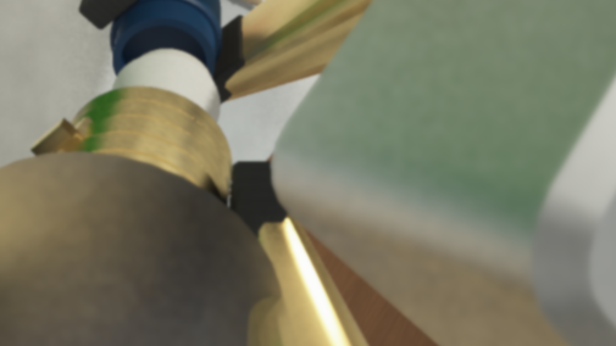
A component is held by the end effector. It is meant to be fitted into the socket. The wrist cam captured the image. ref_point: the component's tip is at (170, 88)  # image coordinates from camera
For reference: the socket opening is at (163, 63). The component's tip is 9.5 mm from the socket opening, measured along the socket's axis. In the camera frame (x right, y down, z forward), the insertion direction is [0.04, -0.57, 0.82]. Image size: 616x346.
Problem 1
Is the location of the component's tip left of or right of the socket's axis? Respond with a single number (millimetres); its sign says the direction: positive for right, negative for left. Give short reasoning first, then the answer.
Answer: Tip at (170, 88), socket at (163, 63)
Gap along the axis ≈ 9.5 mm
Pushed straight in, it lands at (172, 62)
Its miss has a component of 8.6 px right
Scale that way ≈ 4.84 px/mm
Offset = 8.6 / 4.84 = 1.8 mm
Final answer: 1.8
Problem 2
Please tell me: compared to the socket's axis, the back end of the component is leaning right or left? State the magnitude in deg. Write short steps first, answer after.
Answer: Tip at (170, 88)
50 mm back along its center line: (117, 257)
If it were straight, that would be at (152, 295)
The difference has a component of 38.6 px left
At about 7.4 px/mm, that's 38.6 / 7.4 = 5.2 mm
Its back end leans asin(5.2 / 50) = 6° that way, so its tip points right
Final answer: 6° left
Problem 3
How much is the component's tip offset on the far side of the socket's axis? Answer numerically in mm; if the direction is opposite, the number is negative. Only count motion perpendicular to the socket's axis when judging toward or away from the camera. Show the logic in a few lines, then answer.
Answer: Tip at (170, 88), socket at (163, 63)
Gap along the axis ≈ 9.5 mm
Pushed straight in, it lands at (172, 62)
Its miss has a component of 2.0 px closer to the camera
Scale that way ≈ 4.07 px/mm
Offset = 2.0 / 4.07 = 0.5 mm
Final answer: -0.5
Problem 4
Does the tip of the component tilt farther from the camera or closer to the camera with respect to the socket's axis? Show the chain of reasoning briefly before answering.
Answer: If it were straight, the component would be seen about 35° from end-on
It's seen about 28° from end-on
Its back end leans 35 - 28 = 7° closer to the camera, so its tip points farther from the camera
Final answer: farther
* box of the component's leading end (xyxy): [128, 49, 212, 125]
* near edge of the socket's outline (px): (166, 25)
